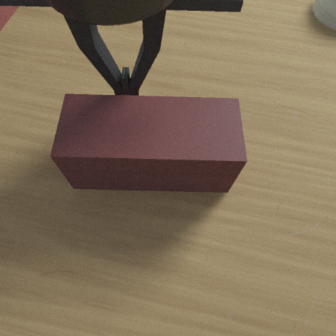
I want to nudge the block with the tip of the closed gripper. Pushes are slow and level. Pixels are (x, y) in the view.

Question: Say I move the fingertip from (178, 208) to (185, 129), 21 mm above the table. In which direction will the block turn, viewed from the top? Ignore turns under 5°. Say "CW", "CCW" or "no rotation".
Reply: CCW
